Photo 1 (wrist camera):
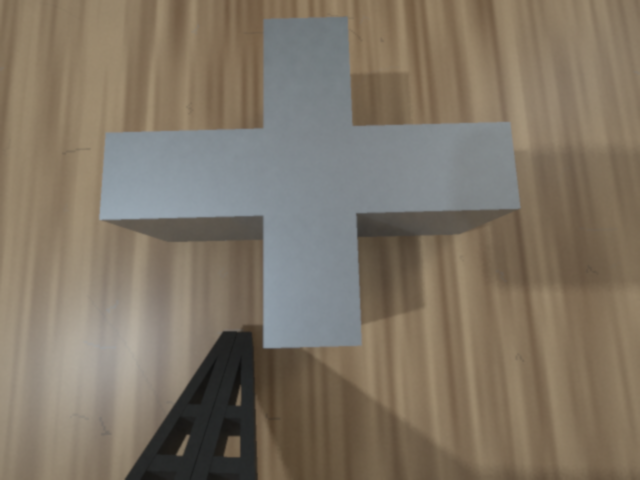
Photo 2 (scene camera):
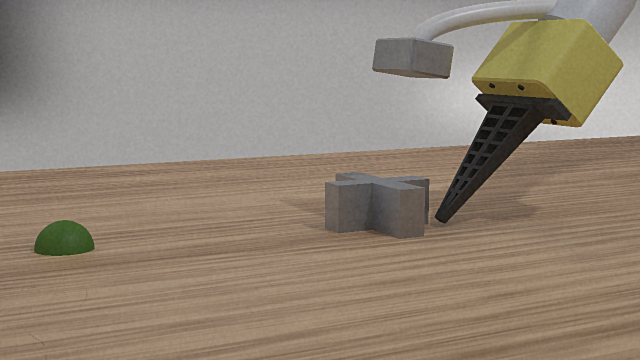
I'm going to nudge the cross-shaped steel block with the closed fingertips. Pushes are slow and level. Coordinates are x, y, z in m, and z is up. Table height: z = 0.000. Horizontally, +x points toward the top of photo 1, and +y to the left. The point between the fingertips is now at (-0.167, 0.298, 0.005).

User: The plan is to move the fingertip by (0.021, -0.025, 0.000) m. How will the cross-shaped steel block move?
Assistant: It slides, and turns counterclockwise by about 25° (seen from above).

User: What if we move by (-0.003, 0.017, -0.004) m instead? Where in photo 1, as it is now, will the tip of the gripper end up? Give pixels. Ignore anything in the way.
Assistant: (181, 346)

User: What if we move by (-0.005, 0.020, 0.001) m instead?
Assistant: (163, 360)
